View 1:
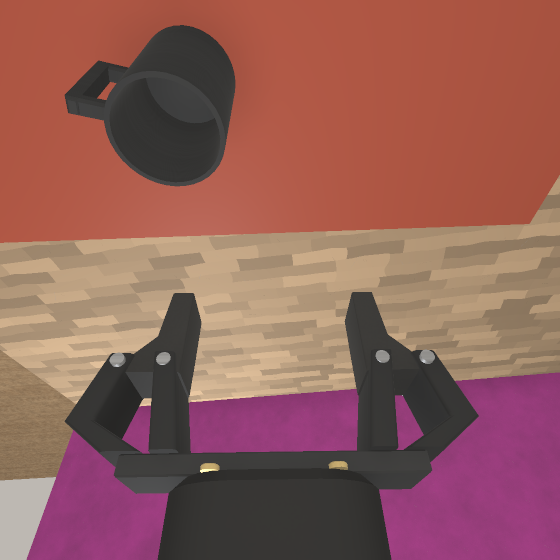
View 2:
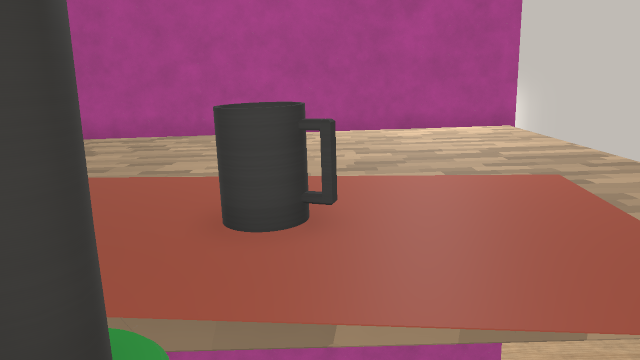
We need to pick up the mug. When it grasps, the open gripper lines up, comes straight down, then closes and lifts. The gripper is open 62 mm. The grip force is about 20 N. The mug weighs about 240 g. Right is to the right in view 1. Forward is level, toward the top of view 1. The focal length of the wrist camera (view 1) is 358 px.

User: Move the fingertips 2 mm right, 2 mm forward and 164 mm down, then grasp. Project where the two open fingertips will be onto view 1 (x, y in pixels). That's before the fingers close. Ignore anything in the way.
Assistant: (231, 124) and (317, 125)

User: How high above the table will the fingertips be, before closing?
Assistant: 78 mm

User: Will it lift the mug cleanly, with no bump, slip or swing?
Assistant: No

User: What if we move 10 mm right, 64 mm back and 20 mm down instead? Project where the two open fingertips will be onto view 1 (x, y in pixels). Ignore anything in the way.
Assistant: (238, 348) and (345, 347)

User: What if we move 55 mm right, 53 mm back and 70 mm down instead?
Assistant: (311, 272) and (405, 272)

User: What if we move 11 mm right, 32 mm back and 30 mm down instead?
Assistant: (235, 301) and (351, 300)

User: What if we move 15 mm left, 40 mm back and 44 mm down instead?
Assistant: (193, 290) and (301, 289)

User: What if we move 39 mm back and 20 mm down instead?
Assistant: (215, 323) and (332, 322)

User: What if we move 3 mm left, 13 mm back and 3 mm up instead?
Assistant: (196, 333) and (338, 331)

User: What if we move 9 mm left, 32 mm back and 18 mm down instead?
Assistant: (196, 318) and (316, 317)
